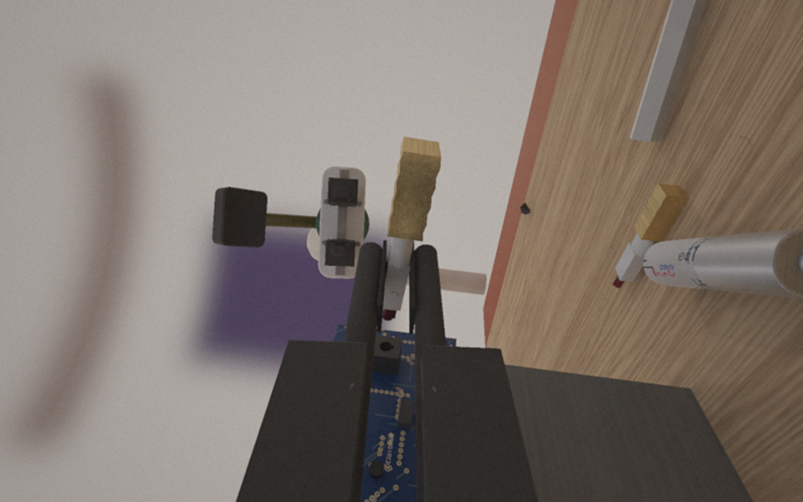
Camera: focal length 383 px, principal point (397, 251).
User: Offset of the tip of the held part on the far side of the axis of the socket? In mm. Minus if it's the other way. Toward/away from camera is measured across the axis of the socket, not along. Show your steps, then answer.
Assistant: Tip at (387, 316), socket at (385, 346)
Gap along the axis ≈ 13.9 mm
Pushed straight in, it lands at (387, 341)
Its miss has a component of 5.4 px further from the camera
Scale that way ≈ 1.94 px/mm
Offset = 5.4 / 1.94 = 2.8 mm
Answer: 2.8

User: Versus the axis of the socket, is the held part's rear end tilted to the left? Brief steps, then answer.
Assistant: Tip at (387, 316)
50 mm back along its center line: (409, 205)
If it were straight, that would be at (390, 202)
The difference has a component of 20.0 px to the right
At about 3.24 px/mm, that's 20.0 / 3.24 = 6.2 mm
Its rear end leans asin(6.2 / 50) = 7° that way, so its tip points to the left
Answer: No

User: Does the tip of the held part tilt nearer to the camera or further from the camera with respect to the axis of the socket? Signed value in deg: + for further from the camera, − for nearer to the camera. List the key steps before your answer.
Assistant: If it were straight, the held part would be seen about 44° from end-on
It's seen about 44° from end-on
Its rear end leans 44 - 44 = 0°
Answer: 0

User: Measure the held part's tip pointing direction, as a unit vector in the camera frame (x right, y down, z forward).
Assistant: [-0.15, 0.79, 0.59]

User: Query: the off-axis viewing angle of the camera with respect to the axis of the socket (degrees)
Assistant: 40°

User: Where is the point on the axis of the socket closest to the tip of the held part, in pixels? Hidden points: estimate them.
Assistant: (386, 322)
